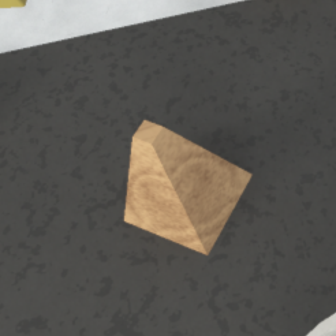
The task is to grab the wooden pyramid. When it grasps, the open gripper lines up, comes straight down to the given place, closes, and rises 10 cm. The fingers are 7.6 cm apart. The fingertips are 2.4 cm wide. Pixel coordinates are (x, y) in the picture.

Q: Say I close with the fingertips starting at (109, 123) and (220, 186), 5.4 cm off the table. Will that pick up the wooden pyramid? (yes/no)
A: yes
